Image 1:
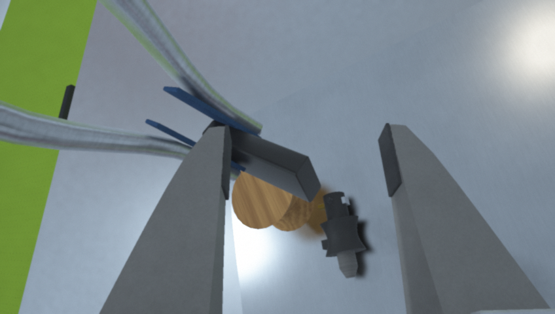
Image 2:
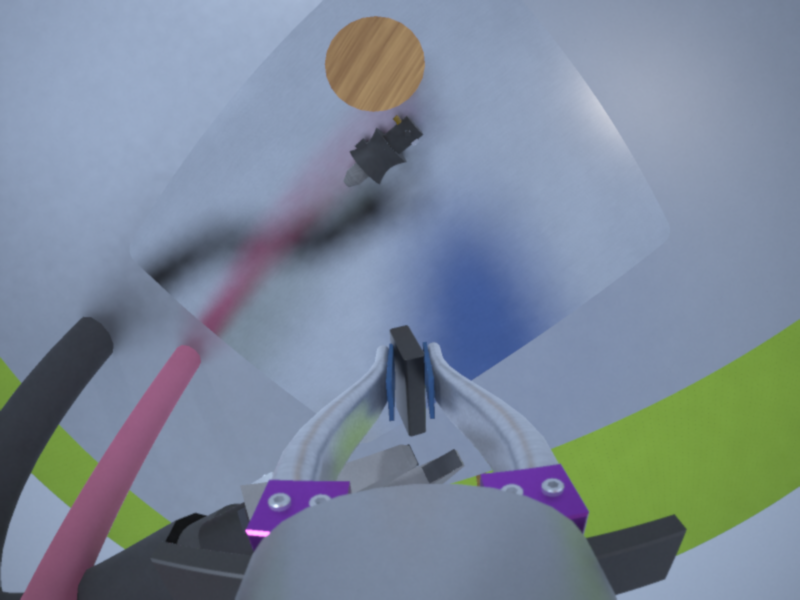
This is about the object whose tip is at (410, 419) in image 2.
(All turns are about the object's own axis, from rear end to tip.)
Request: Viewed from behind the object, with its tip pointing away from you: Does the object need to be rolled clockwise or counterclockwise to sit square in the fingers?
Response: Clockwise

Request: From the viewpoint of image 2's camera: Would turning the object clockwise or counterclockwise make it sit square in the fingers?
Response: Clockwise

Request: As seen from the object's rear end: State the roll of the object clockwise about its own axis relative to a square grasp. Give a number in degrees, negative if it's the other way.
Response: -17

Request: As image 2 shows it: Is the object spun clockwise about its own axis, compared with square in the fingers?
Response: No
